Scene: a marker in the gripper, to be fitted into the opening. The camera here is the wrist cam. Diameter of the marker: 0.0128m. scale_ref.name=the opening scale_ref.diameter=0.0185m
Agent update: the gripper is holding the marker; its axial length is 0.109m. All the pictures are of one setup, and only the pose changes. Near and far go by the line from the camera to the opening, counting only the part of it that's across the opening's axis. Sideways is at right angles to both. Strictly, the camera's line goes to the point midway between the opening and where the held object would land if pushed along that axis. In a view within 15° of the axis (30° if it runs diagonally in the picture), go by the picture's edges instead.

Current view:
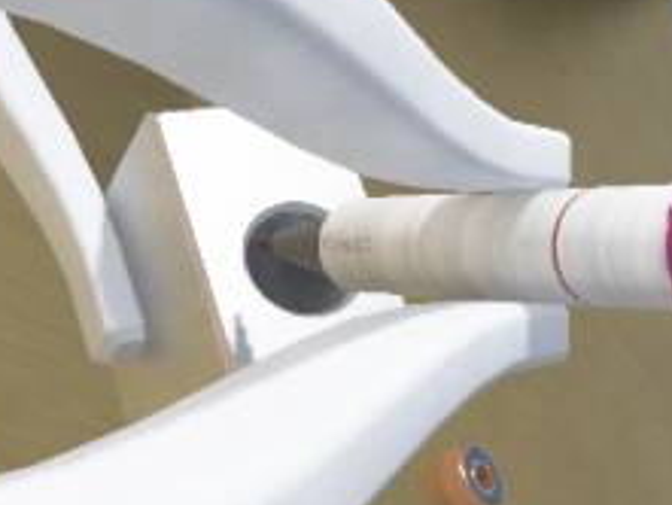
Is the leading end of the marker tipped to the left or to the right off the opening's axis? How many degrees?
Left, 21.7°

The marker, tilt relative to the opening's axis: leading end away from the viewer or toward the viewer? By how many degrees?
Away, 15.2°

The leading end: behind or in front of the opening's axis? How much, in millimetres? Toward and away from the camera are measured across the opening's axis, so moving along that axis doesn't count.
In front, 9 mm

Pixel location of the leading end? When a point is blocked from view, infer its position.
x=259, y=244

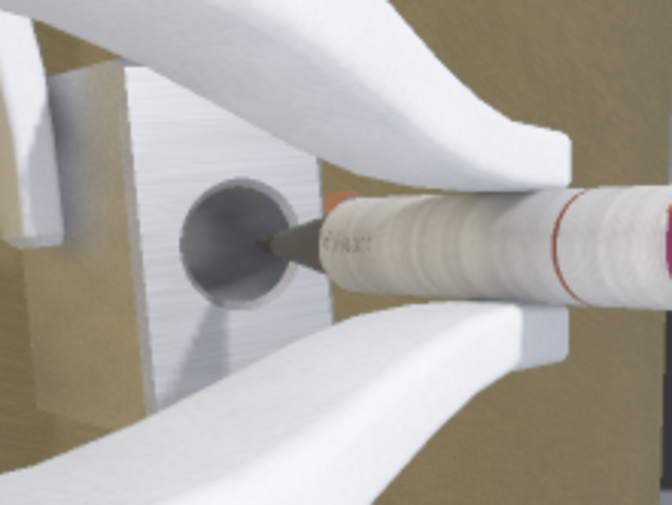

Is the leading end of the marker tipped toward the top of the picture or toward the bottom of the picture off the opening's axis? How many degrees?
Up, 0.1°

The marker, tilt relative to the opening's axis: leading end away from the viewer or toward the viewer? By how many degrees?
Toward, 0.2°

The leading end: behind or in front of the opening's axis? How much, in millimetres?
In front, 2 mm

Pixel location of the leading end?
x=259, y=244

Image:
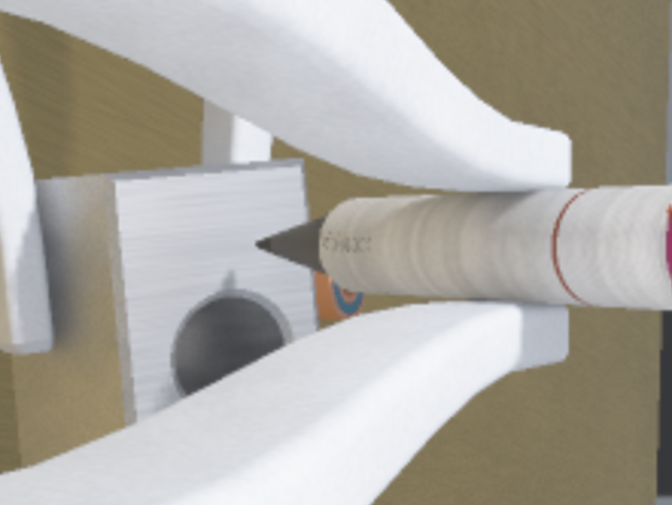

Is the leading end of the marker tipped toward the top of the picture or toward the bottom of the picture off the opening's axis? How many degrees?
0.0°

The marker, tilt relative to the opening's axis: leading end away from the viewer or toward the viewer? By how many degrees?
0.0°

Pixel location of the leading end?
x=259, y=244

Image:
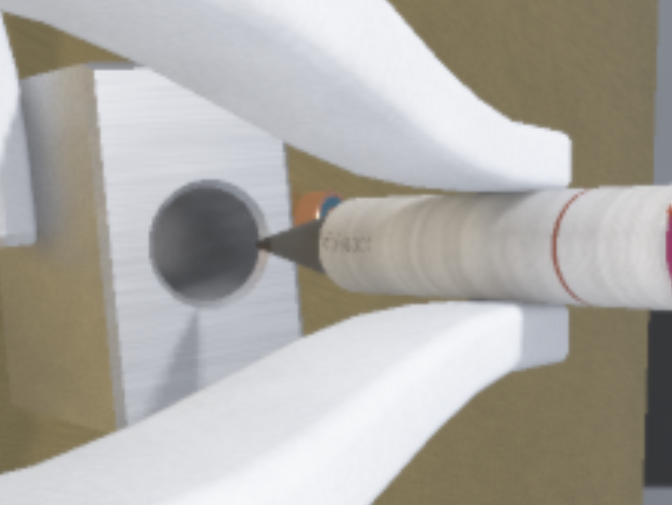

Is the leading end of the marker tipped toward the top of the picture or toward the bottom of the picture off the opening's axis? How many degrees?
0.0°

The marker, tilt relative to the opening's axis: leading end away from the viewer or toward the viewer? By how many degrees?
0.0°

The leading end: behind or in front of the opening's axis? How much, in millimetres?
0 mm

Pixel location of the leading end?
x=259, y=244
